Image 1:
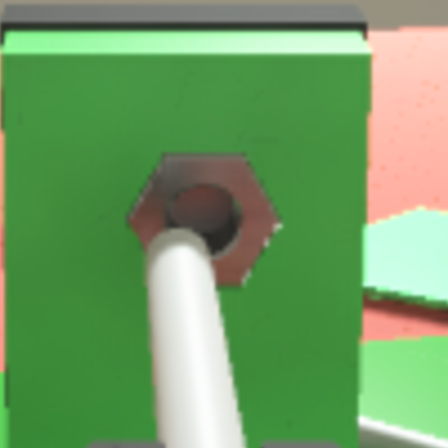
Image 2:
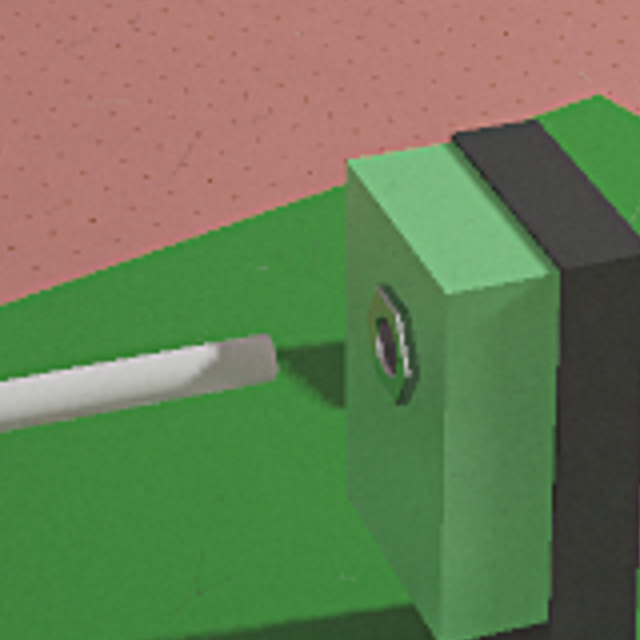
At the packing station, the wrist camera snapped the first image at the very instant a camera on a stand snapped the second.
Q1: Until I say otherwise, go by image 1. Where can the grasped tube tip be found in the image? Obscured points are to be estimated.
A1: [177, 260]
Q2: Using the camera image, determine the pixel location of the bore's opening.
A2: [203, 222]
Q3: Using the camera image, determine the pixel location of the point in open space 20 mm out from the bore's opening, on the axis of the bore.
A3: [209, 266]
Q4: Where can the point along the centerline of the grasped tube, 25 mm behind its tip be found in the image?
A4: [184, 319]
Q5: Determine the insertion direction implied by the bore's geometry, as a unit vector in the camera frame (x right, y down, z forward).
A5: [0.01, -0.34, 0.94]
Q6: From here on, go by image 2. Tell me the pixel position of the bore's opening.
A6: [386, 346]
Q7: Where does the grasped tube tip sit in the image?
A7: [269, 357]
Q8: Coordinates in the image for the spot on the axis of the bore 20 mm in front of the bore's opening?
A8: [254, 372]
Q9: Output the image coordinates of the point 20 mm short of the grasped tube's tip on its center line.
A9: [134, 382]
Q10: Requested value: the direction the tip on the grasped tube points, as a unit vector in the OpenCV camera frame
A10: [0.90, -0.12, 0.42]
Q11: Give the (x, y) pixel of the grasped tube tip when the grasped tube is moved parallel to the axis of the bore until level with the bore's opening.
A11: [378, 335]
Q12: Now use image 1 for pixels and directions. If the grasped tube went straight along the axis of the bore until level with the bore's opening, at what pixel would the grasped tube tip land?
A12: [174, 224]
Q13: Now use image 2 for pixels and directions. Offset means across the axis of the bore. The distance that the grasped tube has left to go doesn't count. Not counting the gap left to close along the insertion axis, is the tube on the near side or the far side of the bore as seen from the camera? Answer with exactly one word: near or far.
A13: far
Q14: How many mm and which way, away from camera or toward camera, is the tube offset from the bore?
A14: 2.9 mm away from the camera.
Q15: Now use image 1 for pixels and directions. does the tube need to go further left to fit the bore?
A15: no
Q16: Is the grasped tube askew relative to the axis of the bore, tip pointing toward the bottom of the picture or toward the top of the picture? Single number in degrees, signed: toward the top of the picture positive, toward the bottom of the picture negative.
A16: -1
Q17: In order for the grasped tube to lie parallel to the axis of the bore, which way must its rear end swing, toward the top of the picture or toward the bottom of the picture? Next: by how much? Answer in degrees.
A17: 1° down
